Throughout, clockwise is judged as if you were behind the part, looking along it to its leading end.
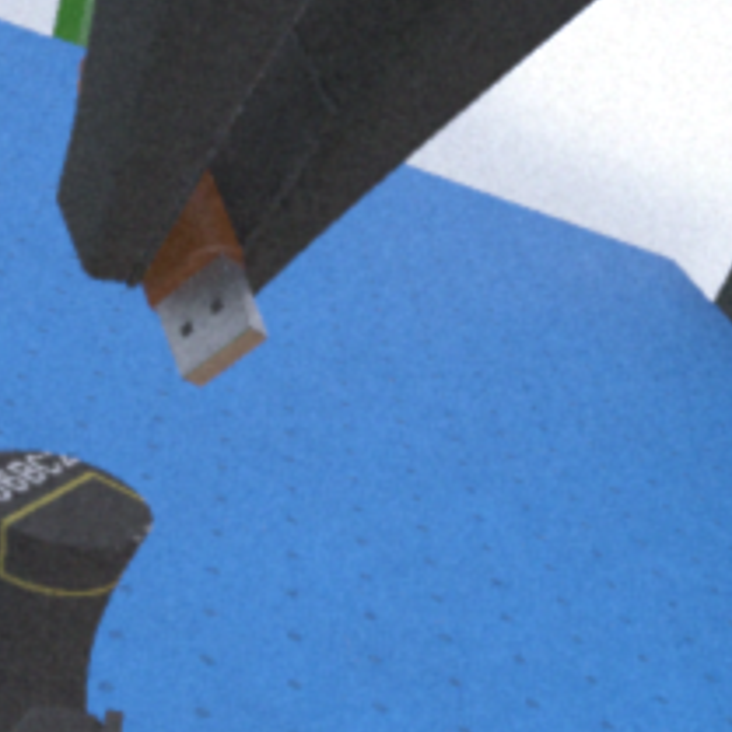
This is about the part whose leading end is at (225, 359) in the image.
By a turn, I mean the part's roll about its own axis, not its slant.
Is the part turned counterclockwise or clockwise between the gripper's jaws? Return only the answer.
Counterclockwise
